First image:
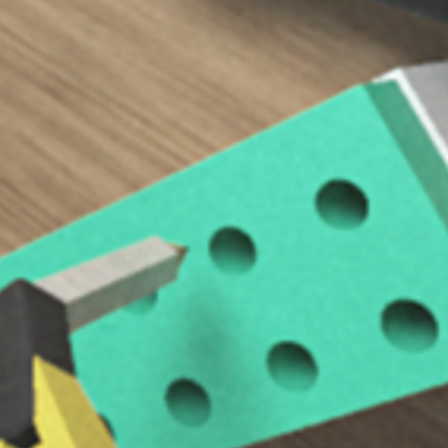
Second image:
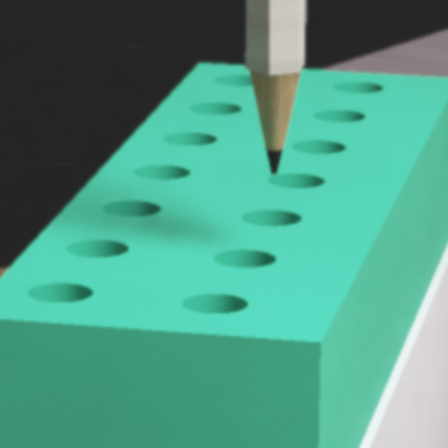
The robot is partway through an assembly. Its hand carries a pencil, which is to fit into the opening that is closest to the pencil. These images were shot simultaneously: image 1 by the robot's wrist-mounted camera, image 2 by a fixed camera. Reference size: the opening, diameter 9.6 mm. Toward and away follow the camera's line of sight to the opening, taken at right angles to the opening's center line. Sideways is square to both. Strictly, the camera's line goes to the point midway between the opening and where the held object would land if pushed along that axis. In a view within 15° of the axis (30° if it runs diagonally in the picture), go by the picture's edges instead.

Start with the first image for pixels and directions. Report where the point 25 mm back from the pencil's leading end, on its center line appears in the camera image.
(138, 270)

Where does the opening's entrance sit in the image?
(232, 250)

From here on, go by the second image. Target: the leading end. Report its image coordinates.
(274, 174)

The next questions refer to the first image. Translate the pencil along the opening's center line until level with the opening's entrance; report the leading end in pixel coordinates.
(210, 238)

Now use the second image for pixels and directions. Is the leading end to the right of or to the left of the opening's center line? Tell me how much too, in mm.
Right, 4.2 mm

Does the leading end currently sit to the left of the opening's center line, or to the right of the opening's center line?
Right

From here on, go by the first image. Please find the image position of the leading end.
(186, 249)

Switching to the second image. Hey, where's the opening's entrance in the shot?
(245, 258)

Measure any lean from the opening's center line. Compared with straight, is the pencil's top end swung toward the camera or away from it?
The top end is swung toward the camera.

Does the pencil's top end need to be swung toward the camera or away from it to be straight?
The top end needs to be swung away from the camera.

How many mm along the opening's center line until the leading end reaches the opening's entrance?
12.7 mm

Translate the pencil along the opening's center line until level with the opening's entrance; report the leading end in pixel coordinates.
(272, 254)

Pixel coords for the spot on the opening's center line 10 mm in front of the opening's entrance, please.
(245, 195)

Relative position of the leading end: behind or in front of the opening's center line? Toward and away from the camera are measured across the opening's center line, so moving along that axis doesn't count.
Behind

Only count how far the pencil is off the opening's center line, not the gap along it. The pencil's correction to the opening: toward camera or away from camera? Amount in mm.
Toward camera, 2.3 mm.

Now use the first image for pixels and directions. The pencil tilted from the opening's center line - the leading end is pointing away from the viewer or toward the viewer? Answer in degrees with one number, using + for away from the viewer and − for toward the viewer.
3
